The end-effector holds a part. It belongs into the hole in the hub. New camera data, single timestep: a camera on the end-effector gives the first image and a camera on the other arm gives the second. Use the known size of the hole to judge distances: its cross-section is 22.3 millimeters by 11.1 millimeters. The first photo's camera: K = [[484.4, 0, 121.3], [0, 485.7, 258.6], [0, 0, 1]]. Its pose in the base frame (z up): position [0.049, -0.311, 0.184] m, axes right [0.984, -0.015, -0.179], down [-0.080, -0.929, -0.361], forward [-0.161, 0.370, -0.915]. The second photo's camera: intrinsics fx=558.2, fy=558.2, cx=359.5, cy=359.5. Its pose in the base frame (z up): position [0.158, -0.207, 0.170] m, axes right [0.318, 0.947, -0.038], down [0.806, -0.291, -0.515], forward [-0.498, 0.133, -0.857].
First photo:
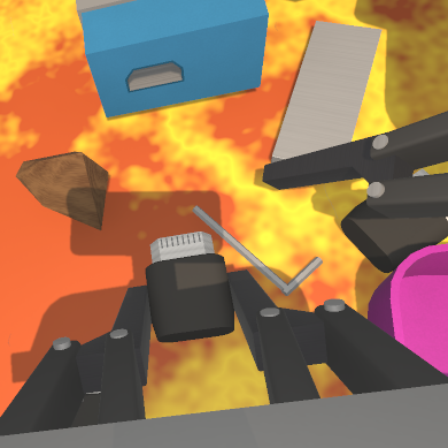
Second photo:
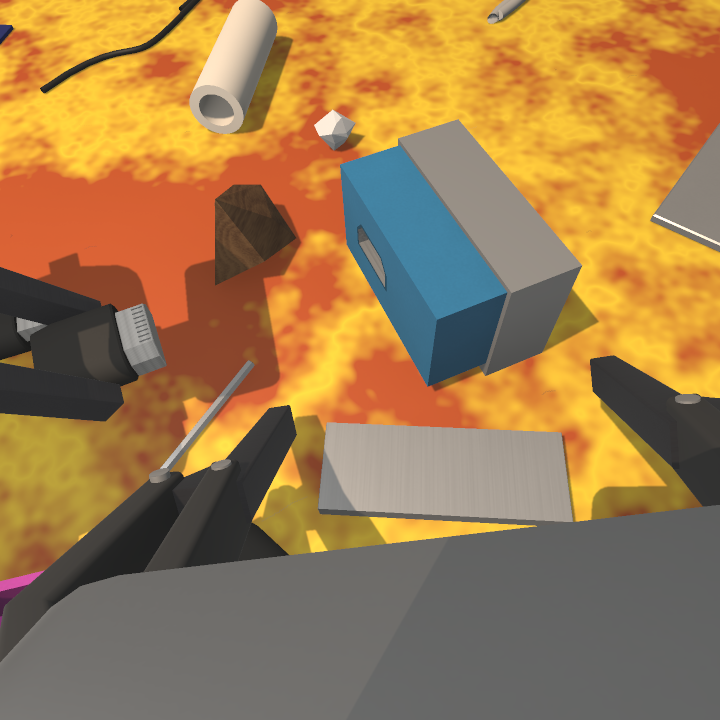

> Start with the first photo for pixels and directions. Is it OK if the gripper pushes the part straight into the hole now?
Yes. It's lined up and straight, so slide it straight in.
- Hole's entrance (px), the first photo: (154, 76)
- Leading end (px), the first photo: (180, 240)
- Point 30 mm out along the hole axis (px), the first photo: (163, 136)
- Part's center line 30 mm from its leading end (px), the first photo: (193, 323)
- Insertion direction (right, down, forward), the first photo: [-0.10, -0.92, 0.38]
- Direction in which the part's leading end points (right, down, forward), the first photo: [-0.10, -0.92, 0.38]
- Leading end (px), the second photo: (153, 330)
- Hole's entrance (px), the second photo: (371, 253)
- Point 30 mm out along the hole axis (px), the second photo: (288, 283)
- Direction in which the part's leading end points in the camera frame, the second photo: [0.92, -0.36, 0.17]
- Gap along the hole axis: 74.9 mm
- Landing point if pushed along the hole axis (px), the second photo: (371, 253)
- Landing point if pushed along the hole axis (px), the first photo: (154, 75)
